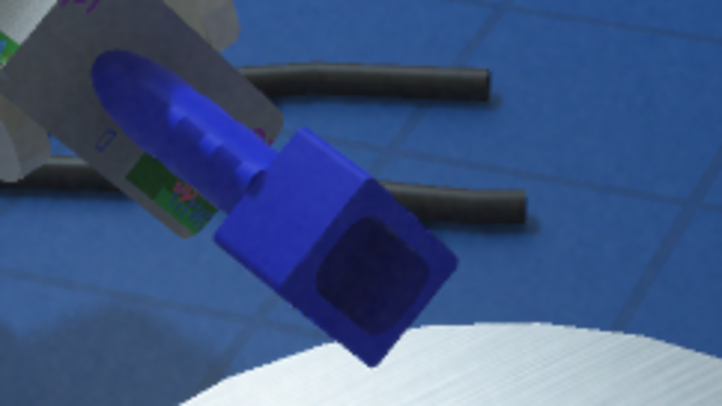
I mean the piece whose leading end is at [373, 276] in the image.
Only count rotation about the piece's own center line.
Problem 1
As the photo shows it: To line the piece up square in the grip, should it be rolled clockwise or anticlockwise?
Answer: clockwise
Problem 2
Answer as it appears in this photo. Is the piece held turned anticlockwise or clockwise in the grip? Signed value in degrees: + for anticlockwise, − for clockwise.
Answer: 28
